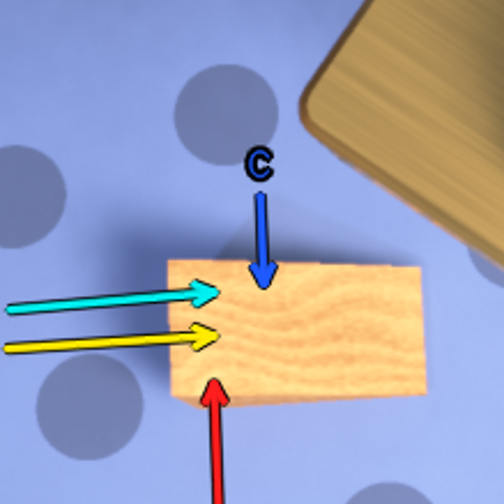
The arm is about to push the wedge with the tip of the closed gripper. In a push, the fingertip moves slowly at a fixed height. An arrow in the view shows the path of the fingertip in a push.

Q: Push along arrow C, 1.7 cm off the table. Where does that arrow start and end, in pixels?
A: From (260, 195) to (263, 284)

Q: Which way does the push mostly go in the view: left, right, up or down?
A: down

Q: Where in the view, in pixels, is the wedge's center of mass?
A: (272, 334)

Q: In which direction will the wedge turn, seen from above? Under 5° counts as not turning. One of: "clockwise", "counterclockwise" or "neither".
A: neither
